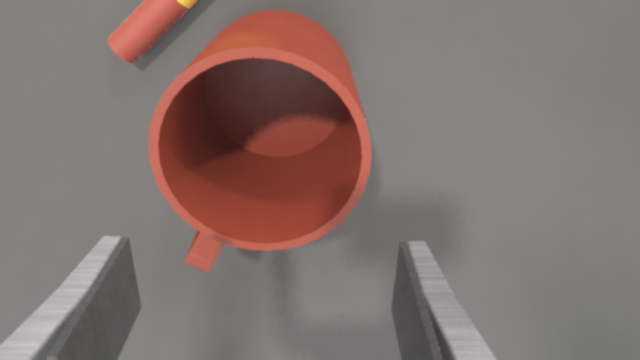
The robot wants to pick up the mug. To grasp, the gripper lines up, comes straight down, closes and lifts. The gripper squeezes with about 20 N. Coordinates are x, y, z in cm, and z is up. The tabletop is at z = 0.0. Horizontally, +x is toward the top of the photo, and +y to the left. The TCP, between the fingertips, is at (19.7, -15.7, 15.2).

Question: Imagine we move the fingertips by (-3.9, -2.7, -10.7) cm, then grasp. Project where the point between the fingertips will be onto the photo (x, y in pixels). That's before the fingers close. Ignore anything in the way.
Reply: (345, 199)

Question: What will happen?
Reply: A finger hits the mug on the way in.
